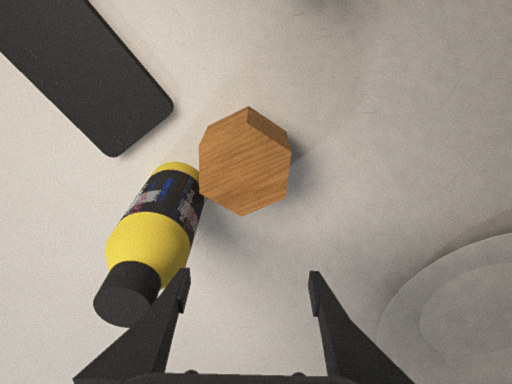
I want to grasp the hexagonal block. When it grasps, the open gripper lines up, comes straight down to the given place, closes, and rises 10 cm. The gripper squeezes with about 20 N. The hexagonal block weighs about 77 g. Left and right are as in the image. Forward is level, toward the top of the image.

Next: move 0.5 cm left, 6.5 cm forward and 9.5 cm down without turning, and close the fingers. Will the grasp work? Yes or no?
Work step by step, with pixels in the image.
Open fingertips: [199, 109] and [290, 111]
Their height above the table: 1.0 cm
Way in: clear.
The fingers overlap it by 3.2 cm from their tips.
They only catch its edge, so the first finger pushes it aside.
Answer: No
